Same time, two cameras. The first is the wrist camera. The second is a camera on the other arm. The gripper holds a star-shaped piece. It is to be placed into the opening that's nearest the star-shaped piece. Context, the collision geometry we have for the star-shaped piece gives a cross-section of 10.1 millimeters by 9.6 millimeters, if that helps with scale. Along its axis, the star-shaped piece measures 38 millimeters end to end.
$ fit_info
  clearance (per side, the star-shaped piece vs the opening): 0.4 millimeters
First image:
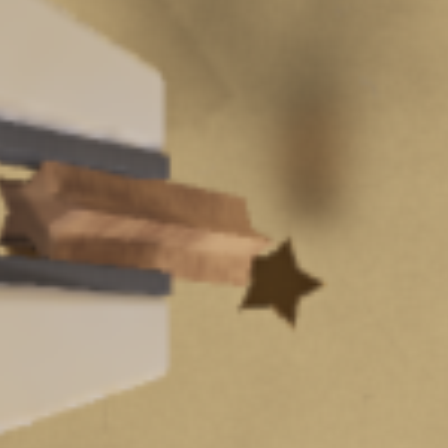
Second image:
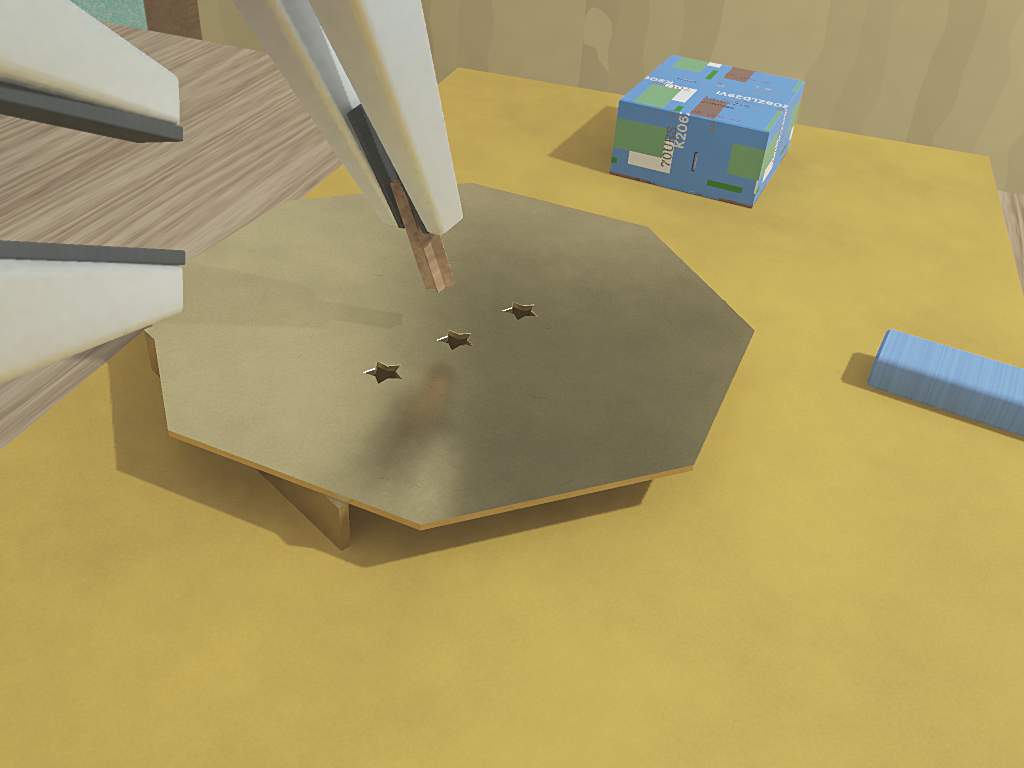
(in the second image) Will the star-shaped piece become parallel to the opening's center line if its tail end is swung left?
No

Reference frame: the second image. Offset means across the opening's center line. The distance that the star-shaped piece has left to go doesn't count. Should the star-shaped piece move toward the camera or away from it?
toward

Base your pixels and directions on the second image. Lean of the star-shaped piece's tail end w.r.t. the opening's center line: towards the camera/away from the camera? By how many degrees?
Away, 2.8°

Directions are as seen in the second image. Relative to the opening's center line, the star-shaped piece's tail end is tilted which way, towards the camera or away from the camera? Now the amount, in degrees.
Away, 2.8°

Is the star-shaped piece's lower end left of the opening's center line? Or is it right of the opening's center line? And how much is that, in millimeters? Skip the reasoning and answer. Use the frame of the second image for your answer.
Left, 5 mm

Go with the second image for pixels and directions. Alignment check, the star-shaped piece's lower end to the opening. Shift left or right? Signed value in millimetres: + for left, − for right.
-5
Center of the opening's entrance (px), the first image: [276, 282]
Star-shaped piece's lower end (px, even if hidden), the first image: [234, 242]
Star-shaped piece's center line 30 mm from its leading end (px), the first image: [83, 218]
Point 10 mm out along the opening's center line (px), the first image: [253, 298]
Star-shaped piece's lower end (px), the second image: [442, 286]
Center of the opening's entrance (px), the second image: [456, 339]
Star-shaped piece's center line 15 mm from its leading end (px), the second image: [428, 244]
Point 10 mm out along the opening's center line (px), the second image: [457, 313]
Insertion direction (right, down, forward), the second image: [-0.06, 0.81, 0.59]
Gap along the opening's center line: 16 mm
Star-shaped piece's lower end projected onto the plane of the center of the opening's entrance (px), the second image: [441, 329]
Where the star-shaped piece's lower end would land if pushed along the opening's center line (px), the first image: [273, 219]

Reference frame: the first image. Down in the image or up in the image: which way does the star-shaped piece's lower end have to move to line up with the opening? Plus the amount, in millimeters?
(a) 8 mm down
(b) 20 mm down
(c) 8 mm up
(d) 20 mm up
a
